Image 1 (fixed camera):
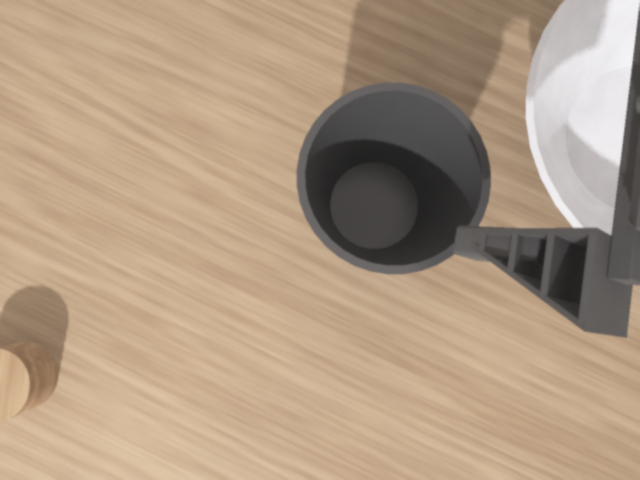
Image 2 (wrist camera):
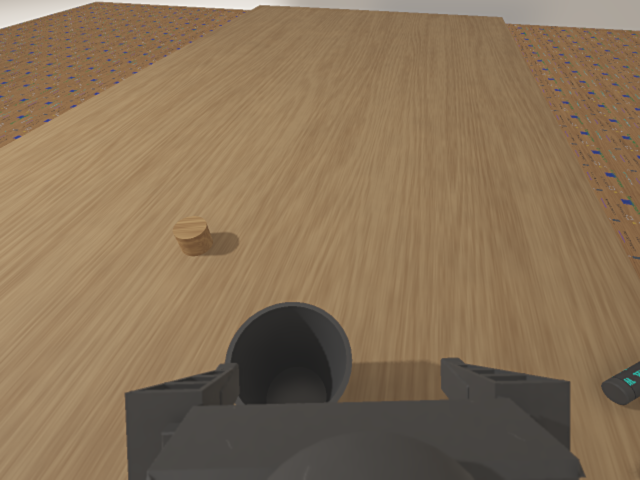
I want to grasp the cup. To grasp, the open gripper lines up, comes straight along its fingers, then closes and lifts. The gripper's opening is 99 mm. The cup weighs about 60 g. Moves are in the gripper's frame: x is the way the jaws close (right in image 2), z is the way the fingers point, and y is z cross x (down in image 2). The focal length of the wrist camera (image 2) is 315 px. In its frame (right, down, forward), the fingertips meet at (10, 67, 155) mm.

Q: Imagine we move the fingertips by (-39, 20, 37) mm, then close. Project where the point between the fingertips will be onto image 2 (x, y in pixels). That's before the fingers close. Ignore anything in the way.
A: (272, 382)

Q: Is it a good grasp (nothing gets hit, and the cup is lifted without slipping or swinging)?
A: Yes.
